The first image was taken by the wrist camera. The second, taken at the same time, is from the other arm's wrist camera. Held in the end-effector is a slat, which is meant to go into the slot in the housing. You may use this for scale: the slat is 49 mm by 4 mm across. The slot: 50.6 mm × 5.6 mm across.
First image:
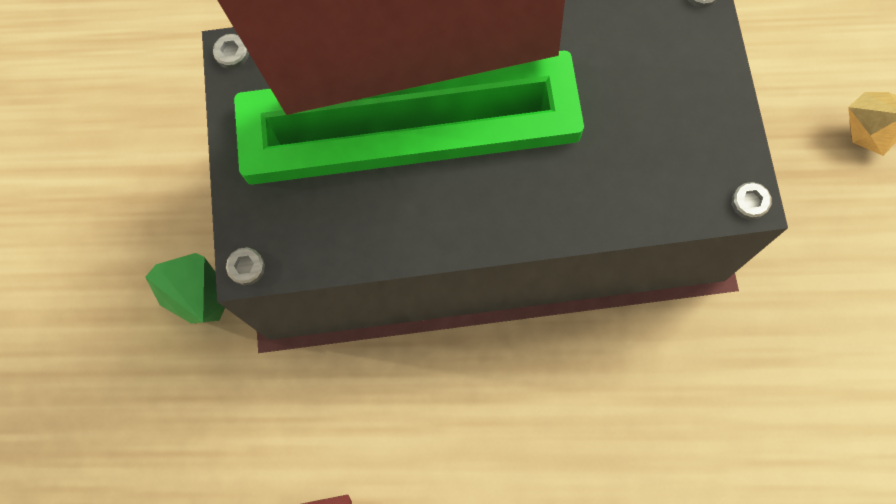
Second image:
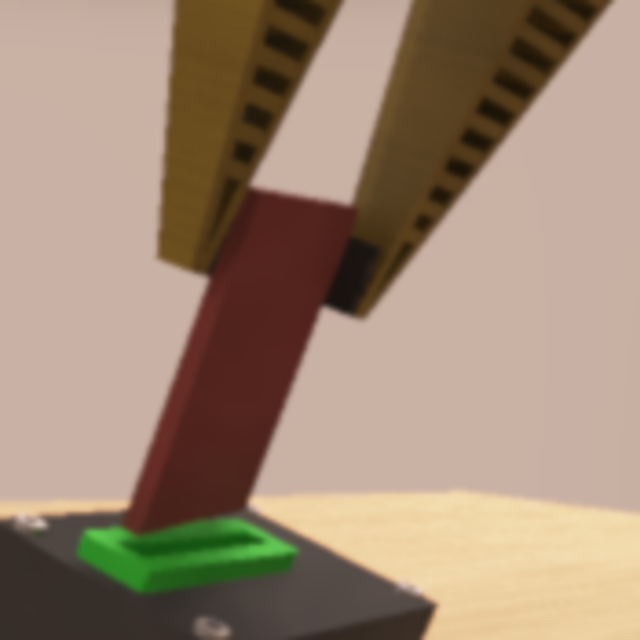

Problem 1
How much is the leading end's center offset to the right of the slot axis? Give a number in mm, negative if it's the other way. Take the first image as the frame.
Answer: 3.2
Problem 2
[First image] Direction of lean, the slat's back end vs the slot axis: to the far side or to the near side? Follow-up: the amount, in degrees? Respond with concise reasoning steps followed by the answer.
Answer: Leading end at (420, 76)
20 mm back along its center line: (407, 18)
If it were straight, that would be at (412, 17)
The difference has a component of 0.1 px to the far side
At about 5.78 px/mm, that's 0.1 / 5.78 = 0.0 mm
Its back end leans asin(0.0 / 20) = 0° that way
So: 0°
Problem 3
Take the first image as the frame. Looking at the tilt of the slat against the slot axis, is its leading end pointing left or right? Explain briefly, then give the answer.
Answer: Leading end at (420, 76)
20 mm back along its center line: (407, 18)
If it were straight, that would be at (412, 17)
The difference has a component of 5.0 px left
At about 6.46 px/mm, that's 5.0 / 6.46 = 0.8 mm
Its back end leans asin(0.8 / 20) = 2° that way, so its leading end points right
So: Right
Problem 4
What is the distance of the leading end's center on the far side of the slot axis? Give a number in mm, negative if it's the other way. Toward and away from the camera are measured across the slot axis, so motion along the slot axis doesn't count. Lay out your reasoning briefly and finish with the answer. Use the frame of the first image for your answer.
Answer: The first image: leading end at (420, 76), slot at (407, 112)
The second image: leading end at (187, 518), slot at (197, 542)
Let g be the gap along the axis, d the offset away from the first image's camera, and s the offset to the right in the first image
s ≈ 3.2 mm
In the first image it looks 5.8 mm out along the axis: 0.41 g + 0.91 d - 0.02 s = 5.8
In the second image it looks 3.6 mm out along the axis: 0.97 g + 0.1 d + 0.23 s = 3.6
Solving: g = 2.4 mm, d = 5.4 mm
So: 5.4
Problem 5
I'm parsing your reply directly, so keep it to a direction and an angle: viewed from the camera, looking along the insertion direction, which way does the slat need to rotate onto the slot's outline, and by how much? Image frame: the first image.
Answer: clockwise 4°
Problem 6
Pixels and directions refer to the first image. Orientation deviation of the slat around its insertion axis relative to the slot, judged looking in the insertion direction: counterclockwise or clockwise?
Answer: counterclockwise
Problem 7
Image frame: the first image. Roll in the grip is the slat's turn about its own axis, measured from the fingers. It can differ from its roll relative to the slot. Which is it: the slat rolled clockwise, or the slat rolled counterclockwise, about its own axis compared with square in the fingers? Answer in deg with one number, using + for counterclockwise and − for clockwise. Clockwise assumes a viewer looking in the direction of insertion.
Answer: 11
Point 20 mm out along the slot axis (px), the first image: (397, 59)
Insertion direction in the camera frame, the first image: [0.04, 0.26, 0.96]
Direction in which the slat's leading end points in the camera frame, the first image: [0.07, 0.26, 0.96]
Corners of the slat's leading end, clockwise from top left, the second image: (120, 528), (229, 502), (246, 510), (137, 537)
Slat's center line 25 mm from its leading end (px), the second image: (228, 404)
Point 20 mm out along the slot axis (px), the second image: (233, 449)
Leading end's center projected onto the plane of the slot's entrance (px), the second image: (182, 529)
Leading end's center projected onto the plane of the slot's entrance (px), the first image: (420, 82)
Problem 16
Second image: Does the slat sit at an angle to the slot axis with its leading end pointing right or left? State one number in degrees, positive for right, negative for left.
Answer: 1
